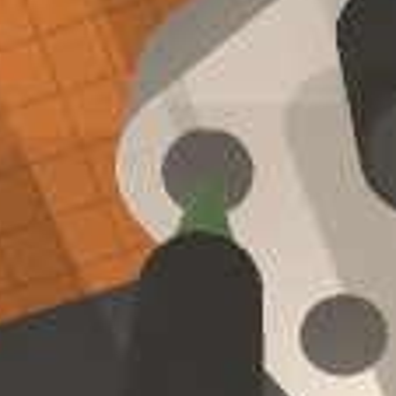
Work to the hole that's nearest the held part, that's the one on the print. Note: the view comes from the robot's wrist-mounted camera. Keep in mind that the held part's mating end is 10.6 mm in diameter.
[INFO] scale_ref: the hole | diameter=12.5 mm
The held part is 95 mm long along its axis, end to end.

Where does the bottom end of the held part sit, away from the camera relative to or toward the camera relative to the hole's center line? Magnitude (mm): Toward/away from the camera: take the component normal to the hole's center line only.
0 mm
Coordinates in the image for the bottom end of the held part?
(208, 179)
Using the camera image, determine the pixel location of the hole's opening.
(207, 172)
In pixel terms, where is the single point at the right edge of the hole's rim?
(253, 175)
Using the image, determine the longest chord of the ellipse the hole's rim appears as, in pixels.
92 px
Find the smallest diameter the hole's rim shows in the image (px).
88 px
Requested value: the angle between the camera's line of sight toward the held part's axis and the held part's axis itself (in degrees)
17°
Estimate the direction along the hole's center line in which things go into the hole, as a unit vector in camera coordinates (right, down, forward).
[0.01, -0.43, 0.90]
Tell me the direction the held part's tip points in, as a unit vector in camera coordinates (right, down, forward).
[0.01, -0.43, 0.91]
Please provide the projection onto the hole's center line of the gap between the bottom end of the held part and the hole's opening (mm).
2 mm
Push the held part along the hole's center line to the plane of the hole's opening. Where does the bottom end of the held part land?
(208, 174)
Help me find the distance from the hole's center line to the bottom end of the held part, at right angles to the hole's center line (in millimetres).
0 mm
